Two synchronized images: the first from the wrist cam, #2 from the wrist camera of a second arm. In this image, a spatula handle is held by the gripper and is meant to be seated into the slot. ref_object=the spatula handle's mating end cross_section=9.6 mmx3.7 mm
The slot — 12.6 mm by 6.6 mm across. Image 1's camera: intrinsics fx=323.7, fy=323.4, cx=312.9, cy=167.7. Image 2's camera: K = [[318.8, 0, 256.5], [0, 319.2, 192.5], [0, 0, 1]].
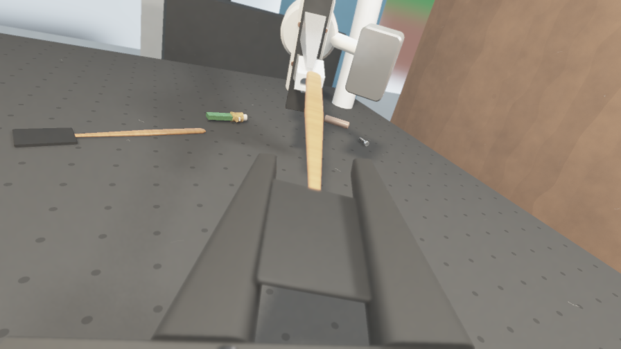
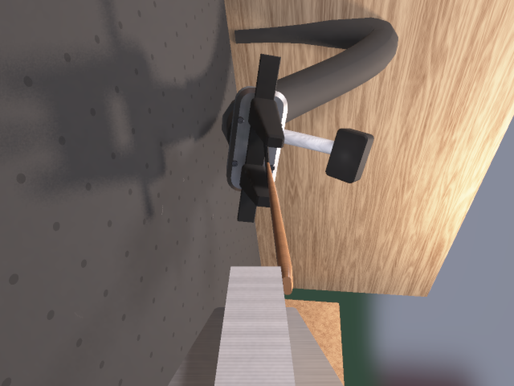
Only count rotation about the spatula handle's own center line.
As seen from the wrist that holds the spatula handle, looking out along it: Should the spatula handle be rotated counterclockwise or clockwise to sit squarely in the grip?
Counterclockwise
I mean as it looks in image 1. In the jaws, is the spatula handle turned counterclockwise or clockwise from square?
Clockwise
